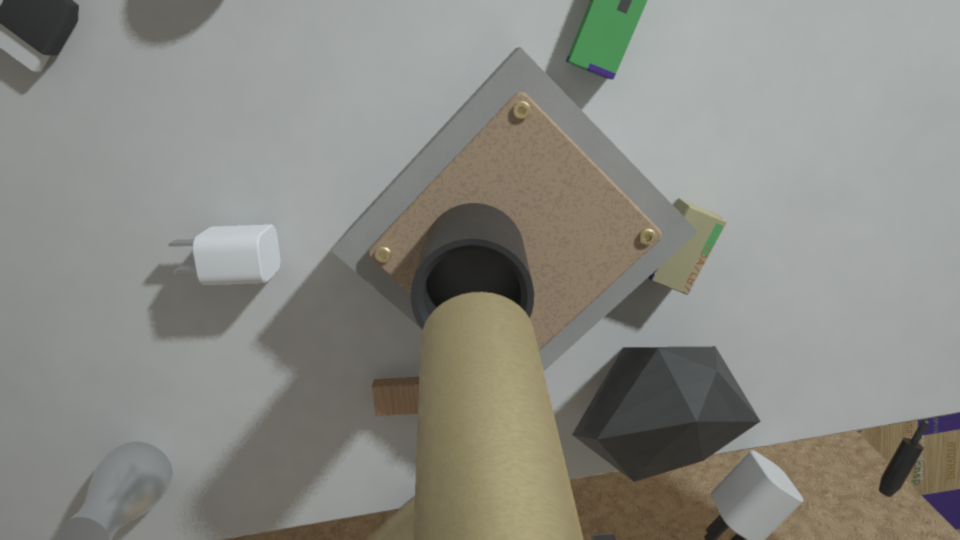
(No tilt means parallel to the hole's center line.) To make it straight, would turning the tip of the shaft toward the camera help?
No
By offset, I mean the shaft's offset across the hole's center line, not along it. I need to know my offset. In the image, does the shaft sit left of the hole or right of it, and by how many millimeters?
Right of it, 1.8 mm
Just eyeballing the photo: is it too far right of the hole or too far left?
It's too far right.
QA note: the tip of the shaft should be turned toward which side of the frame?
Right
